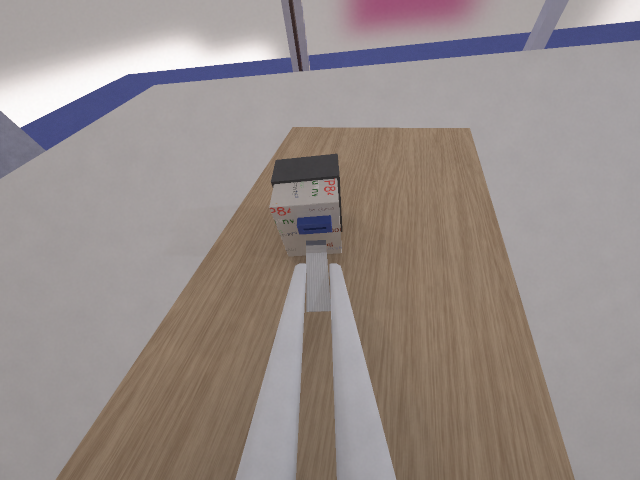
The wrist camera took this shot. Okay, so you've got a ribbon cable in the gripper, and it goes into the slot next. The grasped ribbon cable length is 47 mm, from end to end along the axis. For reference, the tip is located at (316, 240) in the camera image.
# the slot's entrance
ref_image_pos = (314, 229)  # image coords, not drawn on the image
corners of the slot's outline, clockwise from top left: (303, 229), (325, 227), (326, 229), (303, 231)
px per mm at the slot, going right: 1.6
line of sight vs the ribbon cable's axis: 51°
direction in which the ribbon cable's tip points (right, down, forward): [-0.04, -0.77, 0.64]
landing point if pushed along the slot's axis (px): (316, 238)
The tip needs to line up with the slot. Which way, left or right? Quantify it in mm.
0.9 mm left
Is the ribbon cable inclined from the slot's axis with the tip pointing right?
no
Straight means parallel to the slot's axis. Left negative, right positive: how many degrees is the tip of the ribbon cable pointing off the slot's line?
-2°
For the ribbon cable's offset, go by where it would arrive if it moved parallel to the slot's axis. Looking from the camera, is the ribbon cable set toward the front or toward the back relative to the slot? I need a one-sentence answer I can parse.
It is set toward the back.
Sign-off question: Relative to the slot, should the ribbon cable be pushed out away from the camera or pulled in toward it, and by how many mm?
In toward the camera, 9.6 mm
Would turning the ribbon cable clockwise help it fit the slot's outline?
No.
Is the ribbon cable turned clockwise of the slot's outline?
Yes.
